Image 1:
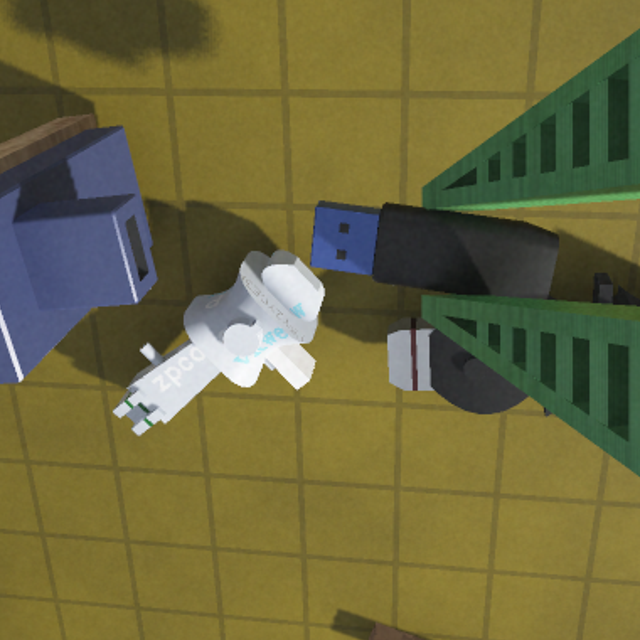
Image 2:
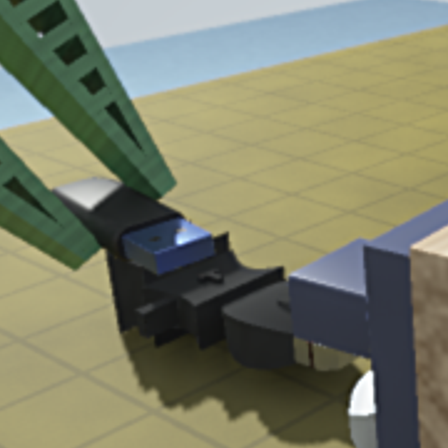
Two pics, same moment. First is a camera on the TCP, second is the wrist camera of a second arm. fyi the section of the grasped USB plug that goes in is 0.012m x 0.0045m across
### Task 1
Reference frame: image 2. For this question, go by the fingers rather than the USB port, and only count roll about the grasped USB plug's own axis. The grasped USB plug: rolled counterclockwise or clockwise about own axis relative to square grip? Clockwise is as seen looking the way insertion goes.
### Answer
counterclockwise
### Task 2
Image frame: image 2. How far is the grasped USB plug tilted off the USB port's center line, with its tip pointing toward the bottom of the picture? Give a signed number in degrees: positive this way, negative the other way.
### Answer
8
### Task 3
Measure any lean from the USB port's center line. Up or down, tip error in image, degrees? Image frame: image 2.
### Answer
Down 8°
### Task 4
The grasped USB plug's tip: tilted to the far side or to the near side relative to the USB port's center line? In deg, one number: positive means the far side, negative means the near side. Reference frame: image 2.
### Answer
-11
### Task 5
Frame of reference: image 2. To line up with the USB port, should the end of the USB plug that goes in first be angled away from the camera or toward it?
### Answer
away
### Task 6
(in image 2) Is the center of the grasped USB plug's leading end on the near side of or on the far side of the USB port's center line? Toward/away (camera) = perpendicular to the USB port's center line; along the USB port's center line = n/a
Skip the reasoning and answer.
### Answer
far side
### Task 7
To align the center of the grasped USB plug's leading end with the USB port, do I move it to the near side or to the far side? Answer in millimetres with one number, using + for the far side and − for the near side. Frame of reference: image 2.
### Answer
-2
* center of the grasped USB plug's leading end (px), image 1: (314, 233)
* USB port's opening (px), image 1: (137, 248)
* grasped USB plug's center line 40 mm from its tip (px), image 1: (528, 263)
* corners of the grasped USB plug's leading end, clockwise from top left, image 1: (319, 199), (313, 258), (309, 267), (315, 206)
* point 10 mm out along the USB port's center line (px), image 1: (186, 243)
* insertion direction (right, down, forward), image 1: [-0.98, 0.08, 0.16]
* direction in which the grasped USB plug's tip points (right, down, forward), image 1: [-0.99, -0.14, 0.08]
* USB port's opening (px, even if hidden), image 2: (327, 285)
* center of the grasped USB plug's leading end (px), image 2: (185, 254)
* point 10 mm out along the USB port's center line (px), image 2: (282, 273)
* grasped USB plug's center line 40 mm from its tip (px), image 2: (85, 200)
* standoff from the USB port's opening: 34 mm
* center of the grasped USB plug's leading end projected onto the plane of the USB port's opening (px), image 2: (331, 293)
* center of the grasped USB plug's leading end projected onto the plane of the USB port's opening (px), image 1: (141, 248)
